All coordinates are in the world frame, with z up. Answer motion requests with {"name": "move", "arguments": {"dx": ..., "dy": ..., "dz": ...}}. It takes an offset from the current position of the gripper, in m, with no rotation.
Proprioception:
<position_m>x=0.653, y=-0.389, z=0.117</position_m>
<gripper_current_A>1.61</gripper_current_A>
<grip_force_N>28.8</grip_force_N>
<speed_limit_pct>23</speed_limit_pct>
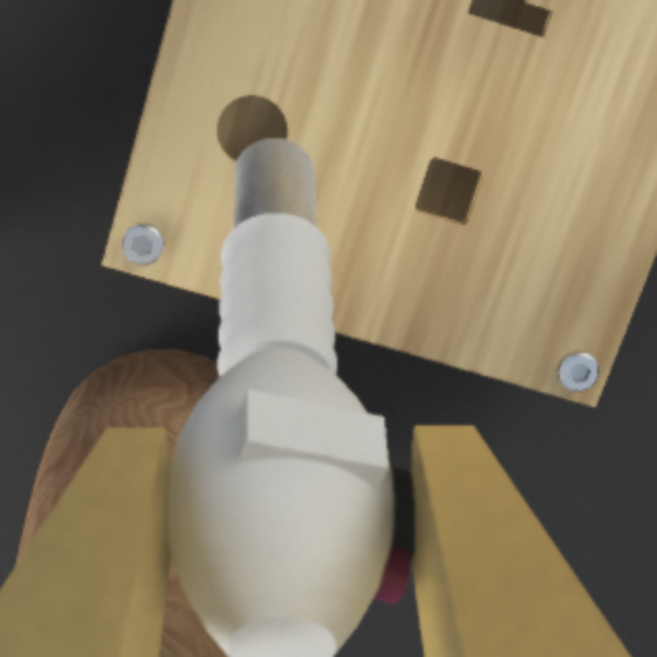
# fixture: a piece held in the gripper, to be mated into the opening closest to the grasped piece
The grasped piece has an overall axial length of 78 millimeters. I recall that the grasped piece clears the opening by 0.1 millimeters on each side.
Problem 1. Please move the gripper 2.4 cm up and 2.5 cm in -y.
{"name": "move", "arguments": {"dx": 0.000, "dy": -0.025, "dz": 0.024}}
